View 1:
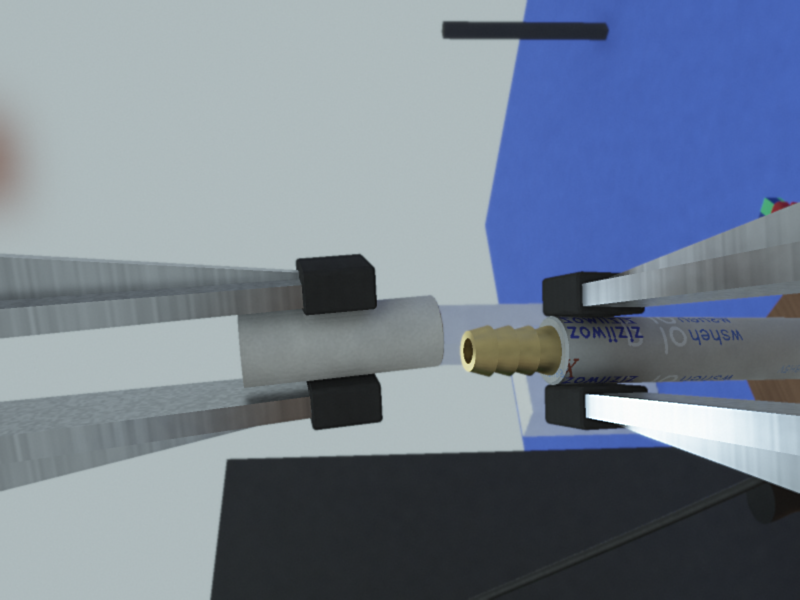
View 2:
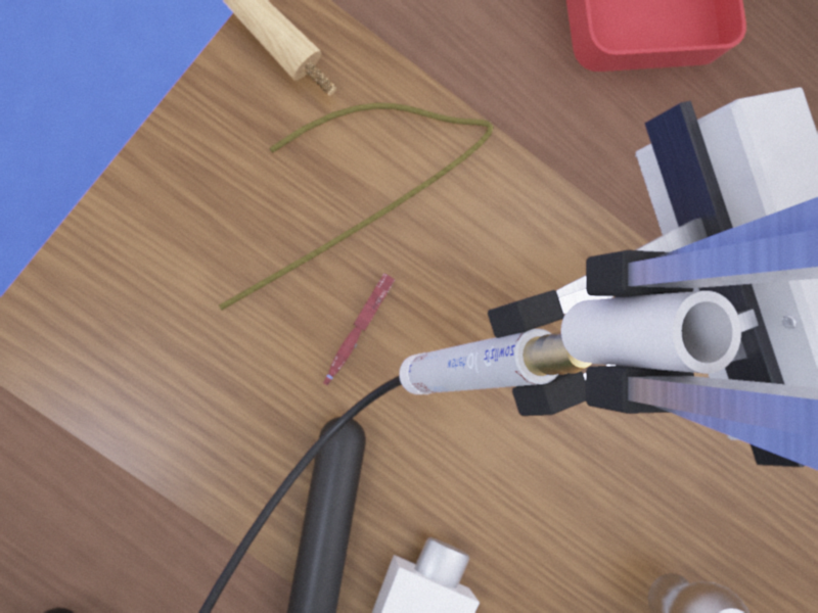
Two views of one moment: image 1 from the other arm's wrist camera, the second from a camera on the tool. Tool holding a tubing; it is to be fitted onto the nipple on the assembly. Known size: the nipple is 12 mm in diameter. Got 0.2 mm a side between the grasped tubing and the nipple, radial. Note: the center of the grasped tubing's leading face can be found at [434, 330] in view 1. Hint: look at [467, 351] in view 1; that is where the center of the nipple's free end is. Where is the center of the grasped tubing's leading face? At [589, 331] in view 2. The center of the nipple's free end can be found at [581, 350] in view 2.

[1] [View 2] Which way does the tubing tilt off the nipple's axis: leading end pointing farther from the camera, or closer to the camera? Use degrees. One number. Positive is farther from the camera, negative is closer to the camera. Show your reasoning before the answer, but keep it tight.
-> If it were straight, the tubing would be seen about 36° from end-on
It's seen about 32° from end-on
Its rear end leans 36 - 32 = 4° closer to the camera, so its leading end points farther from the camera
Final answer: 4
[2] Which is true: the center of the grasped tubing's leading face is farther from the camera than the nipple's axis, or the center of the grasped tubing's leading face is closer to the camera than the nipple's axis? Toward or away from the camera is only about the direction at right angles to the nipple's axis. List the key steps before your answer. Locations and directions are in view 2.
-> View 2: leading end at [589, 331], nipple at [581, 350]
View 1: leading end at [434, 330], nipple at [467, 351]
Let g be the gap along the axis, d the offset away from view 2's camera, and s the offset downward in view 2
s ≈ -4.5 mm
In view 2 it looks 2.7 mm out along the axis: 0.57 g + 0.82 d + 0.02 s = 2.7
In view 1 it looks 7.5 mm out along the axis: 0.93 g - 0.37 d + 0.05 s = 7.5
Solving: g = 7.6 mm, d = -1.9 mm
Final answer: Closer
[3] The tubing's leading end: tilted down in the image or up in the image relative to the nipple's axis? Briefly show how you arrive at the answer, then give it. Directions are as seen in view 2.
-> Leading end at [589, 331]
30 mm back along its center line: [664, 331]
If it were straight, that would be at [670, 315]
The difference has a component of 14.8 px down in the image
At about 4.61 px/mm, that's 14.8 / 4.61 = 3.2 mm
Its rear end leans asin(3.2 / 30) = 6° that way, so its leading end points up in the image
Final answer: Up
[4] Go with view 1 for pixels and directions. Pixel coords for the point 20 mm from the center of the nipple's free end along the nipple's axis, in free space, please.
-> [383, 351]
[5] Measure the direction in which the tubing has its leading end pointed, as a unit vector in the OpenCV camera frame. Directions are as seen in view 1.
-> [0.98, -0.09, 0.20]
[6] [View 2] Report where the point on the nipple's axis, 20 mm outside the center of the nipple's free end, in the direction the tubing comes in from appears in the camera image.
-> [629, 342]
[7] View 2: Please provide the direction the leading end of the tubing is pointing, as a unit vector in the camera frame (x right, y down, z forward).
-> [-0.30, 0.03, 0.95]
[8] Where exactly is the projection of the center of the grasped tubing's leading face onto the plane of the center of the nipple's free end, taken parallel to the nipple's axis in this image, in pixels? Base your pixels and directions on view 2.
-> [572, 334]
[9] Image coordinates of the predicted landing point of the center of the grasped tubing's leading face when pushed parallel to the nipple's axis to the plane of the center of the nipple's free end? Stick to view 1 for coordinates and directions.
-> [465, 330]
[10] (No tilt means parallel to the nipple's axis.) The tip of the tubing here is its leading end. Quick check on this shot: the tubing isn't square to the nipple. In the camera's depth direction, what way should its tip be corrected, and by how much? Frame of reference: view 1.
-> Away from the camera, 5°
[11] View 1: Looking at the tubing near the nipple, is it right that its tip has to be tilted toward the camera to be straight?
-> No
